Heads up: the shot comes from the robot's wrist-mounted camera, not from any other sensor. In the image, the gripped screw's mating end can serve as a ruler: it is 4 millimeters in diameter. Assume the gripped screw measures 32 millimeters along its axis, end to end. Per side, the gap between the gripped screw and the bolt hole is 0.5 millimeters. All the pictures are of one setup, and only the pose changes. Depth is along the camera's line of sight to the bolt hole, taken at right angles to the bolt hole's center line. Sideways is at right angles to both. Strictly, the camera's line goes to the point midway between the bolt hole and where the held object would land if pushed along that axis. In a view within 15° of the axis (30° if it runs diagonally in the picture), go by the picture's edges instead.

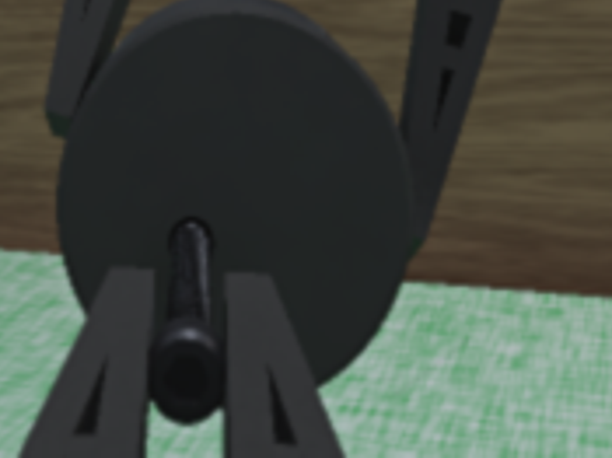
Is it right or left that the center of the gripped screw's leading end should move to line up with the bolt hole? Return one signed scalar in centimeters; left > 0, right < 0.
0.00
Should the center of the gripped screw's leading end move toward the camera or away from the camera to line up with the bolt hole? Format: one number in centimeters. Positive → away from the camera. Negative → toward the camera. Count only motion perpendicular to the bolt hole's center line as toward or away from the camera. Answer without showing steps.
0.00
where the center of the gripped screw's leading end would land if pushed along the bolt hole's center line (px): (191, 243)
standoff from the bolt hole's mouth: 0.02 cm

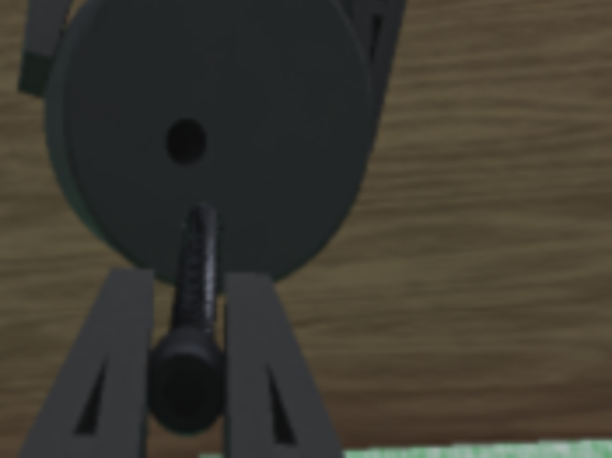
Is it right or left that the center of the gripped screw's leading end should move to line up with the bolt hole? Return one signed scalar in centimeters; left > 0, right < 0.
-0.01
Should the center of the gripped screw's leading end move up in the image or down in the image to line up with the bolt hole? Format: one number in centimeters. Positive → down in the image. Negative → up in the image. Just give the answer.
-0.74
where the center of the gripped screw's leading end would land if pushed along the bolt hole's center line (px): (185, 216)
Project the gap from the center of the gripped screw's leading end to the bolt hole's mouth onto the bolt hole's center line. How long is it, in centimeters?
Unclear from nearly end-on: probably 0.00 to 1.10 cm. A side view would help.

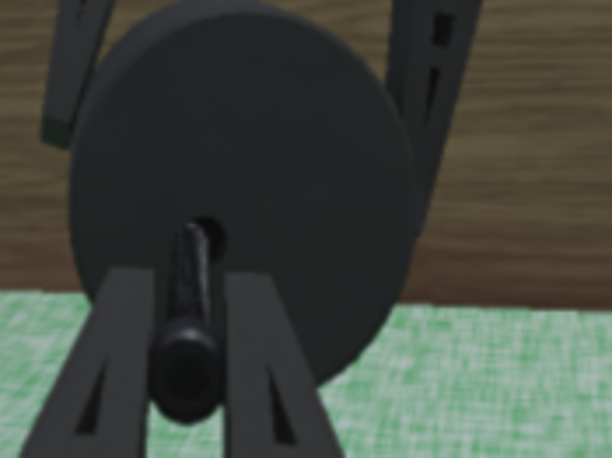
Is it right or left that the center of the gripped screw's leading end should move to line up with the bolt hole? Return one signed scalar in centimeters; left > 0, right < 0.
-0.13
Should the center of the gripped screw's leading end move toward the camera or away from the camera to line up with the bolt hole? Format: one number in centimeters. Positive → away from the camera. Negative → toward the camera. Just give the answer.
0.07
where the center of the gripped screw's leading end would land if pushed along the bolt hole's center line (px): (190, 242)
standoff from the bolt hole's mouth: 0.06 cm

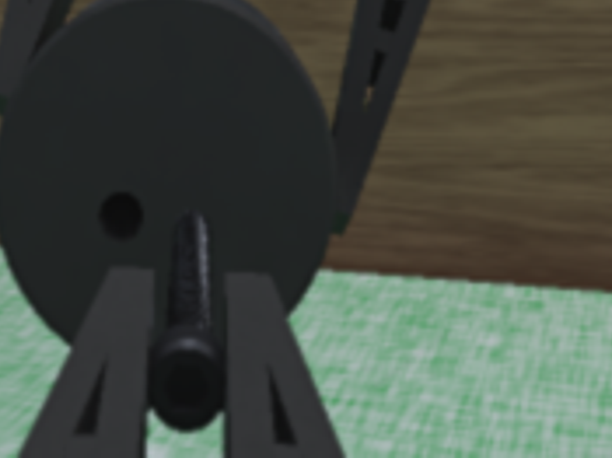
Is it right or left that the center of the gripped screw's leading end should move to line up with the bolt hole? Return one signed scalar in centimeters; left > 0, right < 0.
0.79
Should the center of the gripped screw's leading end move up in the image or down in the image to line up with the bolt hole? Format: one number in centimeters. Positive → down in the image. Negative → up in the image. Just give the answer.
-0.02
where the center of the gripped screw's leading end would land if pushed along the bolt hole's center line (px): (192, 219)
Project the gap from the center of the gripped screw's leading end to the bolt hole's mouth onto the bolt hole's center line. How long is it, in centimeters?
Unclear from nearly end-on: probably 0.00 to 0.60 cm. A side view would help.
